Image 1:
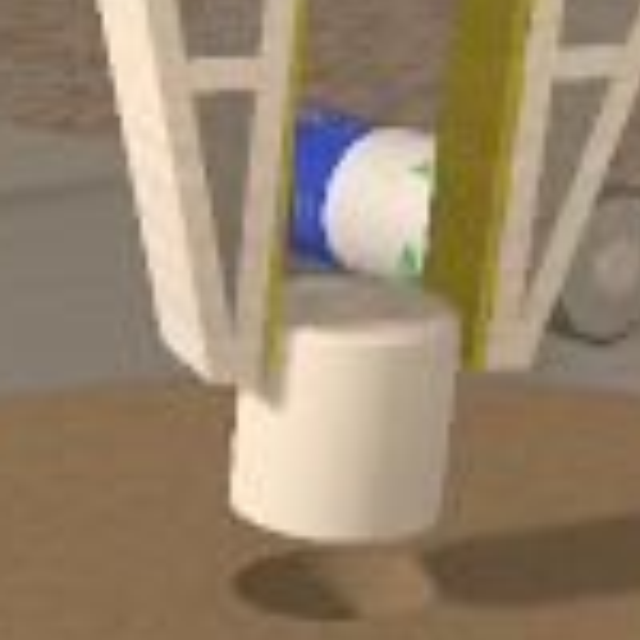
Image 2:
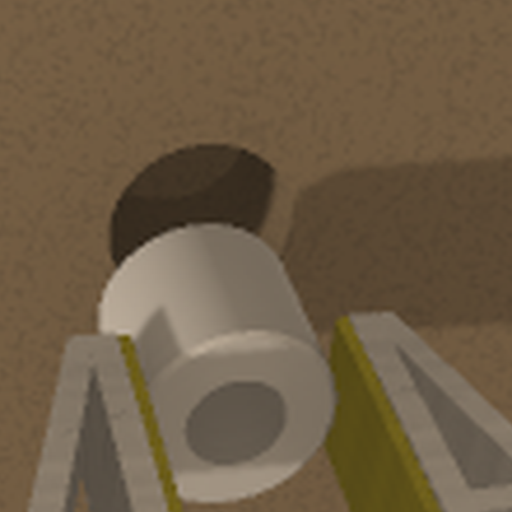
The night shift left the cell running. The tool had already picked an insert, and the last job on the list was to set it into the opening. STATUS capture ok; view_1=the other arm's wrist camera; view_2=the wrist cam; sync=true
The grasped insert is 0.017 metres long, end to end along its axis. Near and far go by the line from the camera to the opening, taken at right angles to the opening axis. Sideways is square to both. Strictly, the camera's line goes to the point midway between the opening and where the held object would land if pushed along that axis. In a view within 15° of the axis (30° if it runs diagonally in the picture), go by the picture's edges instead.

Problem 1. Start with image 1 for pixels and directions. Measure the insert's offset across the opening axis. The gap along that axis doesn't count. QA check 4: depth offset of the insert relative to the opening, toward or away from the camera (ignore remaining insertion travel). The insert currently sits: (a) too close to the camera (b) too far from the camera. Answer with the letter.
a

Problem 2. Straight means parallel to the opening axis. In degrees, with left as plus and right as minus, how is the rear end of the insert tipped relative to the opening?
-5°
